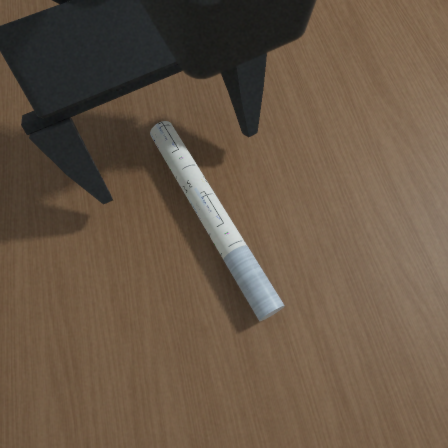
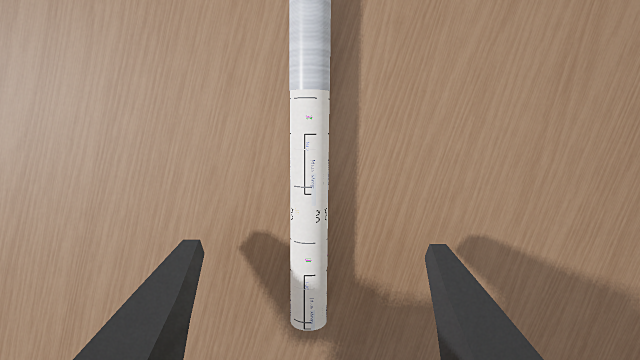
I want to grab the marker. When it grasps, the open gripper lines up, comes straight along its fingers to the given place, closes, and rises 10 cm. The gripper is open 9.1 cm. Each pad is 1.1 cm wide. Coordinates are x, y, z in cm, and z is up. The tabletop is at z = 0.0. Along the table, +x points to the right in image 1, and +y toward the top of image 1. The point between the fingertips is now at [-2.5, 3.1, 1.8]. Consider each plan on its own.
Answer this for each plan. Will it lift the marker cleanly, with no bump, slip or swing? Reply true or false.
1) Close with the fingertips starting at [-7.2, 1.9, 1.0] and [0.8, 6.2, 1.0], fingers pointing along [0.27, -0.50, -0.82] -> true
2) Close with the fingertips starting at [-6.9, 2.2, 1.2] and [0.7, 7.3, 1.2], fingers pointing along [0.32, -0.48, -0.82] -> true
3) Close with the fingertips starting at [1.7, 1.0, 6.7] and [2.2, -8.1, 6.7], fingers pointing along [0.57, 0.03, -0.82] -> false
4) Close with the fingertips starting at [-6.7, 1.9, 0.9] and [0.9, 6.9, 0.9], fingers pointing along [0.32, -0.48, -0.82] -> true
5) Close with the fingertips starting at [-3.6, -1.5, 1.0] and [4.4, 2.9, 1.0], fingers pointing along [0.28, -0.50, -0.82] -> true
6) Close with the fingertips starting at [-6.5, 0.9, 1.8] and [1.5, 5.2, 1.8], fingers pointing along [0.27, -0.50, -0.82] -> false
